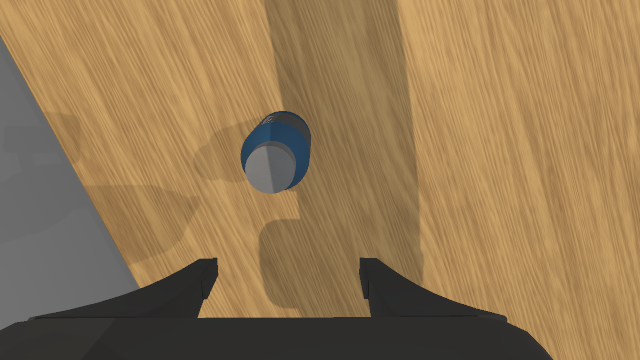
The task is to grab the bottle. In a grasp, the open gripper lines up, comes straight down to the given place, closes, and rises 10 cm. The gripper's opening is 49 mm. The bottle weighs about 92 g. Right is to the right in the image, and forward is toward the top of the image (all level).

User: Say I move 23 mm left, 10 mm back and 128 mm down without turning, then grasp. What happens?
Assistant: It slips out as the fingers close.
